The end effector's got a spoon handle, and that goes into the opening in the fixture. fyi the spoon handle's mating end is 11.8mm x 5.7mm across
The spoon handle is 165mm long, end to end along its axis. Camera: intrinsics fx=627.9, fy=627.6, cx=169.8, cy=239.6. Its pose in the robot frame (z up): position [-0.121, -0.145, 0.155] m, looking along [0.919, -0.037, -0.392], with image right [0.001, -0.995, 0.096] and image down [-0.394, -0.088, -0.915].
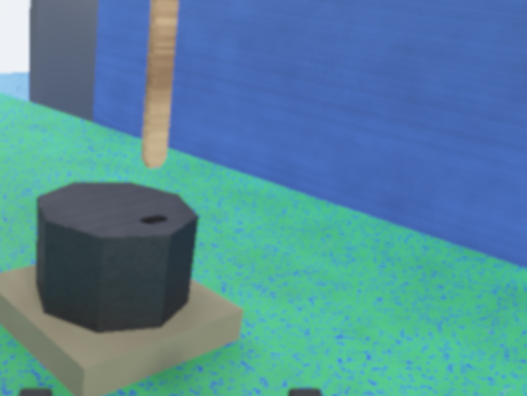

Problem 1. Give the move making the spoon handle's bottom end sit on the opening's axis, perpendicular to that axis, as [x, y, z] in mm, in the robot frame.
[1.7, -2.3, 0.0]
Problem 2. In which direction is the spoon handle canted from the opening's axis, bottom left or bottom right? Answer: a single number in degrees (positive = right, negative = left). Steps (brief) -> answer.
Bottom at [153, 166]
50 mm back along its center line: [162, 40]
If it were straight, that would be at [164, 40]
The difference has a component of 2.4 px left
At about 2.61 px/mm, that's 2.4 / 2.61 = 0.9 mm
Its tail end leans asin(0.9 / 50) = 1° that way, so its bottom points right
Final answer: 1
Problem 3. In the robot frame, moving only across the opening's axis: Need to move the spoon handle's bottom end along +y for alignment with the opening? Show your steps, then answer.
Move right ≈ 2.3 mm, along [0.00, -1.00, 0.00]
Move farther from the camera ≈ 1.7 mm, along [1.00, 0.00, 0.00]
y: 2.3 × -1.0 + 1.7 × 0.0 = -2.3 mm
Final answer: no
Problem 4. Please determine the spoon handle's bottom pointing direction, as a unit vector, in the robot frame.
[-0.02, -0.02, -1.00]
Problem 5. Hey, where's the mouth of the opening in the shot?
[153, 219]
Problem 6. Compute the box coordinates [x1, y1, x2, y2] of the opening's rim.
[140, 215, 167, 224]
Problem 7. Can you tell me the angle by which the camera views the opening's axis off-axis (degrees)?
69°
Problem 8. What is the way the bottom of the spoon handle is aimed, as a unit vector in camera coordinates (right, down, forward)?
[-0.08, 0.92, 0.37]
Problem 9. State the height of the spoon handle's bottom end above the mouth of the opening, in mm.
24.2 mm
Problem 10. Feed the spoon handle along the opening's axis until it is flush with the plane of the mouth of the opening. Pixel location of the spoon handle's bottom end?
[148, 220]
